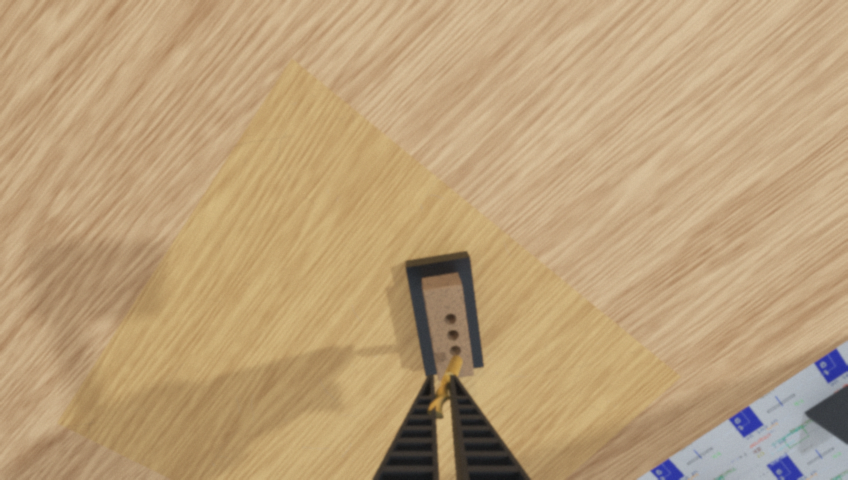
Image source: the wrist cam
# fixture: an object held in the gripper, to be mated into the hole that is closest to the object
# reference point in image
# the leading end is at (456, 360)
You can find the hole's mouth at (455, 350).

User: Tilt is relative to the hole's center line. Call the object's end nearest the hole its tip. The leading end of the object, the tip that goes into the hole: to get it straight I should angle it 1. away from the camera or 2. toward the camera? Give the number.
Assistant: 2
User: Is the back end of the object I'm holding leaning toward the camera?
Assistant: Yes.
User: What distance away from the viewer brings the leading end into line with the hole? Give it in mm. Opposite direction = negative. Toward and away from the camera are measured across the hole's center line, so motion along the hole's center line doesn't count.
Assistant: -0.2
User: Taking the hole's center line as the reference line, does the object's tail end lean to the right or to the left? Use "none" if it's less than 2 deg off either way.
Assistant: left
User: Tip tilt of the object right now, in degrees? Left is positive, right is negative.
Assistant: -11°
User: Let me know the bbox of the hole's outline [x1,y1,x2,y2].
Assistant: [449, 345, 461, 356]
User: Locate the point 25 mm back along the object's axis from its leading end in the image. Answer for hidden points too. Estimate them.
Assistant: (449, 378)
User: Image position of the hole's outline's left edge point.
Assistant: (449, 352)
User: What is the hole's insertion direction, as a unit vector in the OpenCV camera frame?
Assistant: [-0.04, -0.27, 0.96]
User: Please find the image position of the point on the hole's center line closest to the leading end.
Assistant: (457, 360)
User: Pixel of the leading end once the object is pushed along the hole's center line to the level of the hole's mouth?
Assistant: (454, 351)
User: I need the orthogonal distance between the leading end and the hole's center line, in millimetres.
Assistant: 0.4
